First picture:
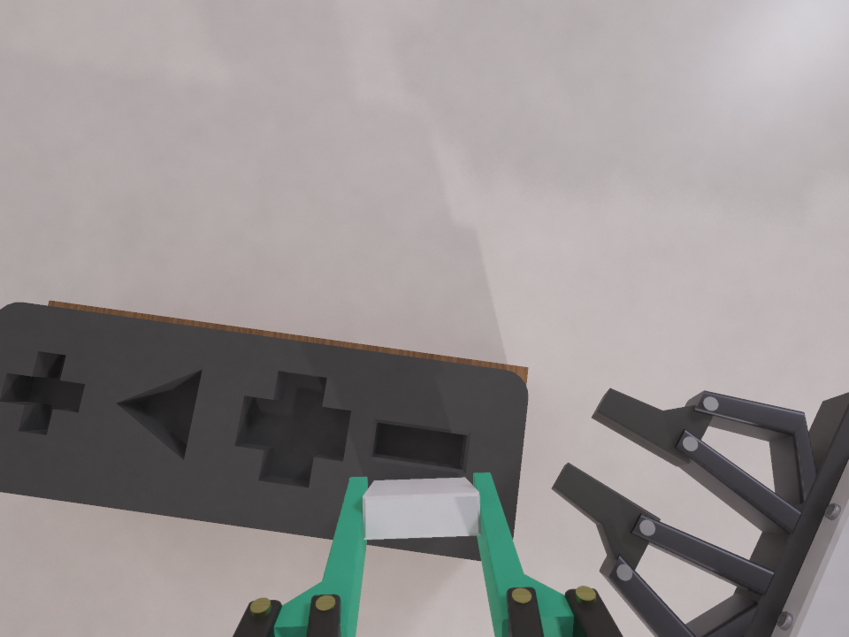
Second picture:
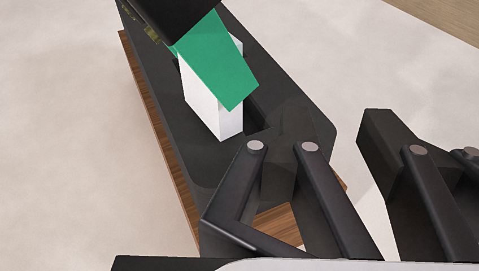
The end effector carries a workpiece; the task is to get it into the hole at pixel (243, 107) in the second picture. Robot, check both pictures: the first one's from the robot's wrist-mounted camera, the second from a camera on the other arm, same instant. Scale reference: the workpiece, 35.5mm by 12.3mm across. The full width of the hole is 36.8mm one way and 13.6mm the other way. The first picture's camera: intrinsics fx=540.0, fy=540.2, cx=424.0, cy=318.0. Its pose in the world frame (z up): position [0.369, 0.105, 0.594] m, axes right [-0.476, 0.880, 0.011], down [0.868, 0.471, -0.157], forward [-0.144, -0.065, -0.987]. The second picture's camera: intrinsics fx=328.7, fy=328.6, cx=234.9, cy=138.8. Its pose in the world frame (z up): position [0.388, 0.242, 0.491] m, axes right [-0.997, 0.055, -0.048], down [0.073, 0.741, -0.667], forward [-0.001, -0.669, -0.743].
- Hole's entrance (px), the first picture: (419, 446)
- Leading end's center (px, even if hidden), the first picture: (420, 495)
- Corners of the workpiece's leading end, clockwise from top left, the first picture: (376, 482), (462, 479), (464, 507), (377, 510)
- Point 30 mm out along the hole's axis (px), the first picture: (419, 452)
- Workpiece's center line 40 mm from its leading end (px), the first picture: (421, 511)
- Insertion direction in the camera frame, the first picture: [-0.01, 0.16, 0.99]
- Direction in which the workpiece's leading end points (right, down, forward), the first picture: [-0.02, 0.19, 0.98]
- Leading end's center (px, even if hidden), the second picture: (212, 116)
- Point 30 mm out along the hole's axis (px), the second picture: (241, 59)
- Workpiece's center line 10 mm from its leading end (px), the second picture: (211, 101)
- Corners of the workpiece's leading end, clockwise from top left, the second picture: (187, 102), (205, 94), (239, 132), (221, 141)
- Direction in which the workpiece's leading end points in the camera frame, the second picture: [0.02, 0.68, 0.73]
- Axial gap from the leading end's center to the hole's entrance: 0.4 cm
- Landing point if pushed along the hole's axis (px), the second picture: (213, 121)
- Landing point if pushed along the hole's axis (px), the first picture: (420, 493)
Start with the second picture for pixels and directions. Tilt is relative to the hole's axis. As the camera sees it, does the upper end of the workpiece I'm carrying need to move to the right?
No
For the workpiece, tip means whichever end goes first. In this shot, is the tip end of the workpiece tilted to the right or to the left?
It's tilted to the left.
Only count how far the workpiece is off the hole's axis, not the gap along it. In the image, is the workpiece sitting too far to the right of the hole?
No
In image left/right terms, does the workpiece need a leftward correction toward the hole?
No
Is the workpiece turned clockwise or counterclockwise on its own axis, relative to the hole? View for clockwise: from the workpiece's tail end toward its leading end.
Counterclockwise
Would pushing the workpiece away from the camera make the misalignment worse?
No
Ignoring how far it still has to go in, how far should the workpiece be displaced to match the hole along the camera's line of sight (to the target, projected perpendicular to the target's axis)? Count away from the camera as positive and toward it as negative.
+9 mm
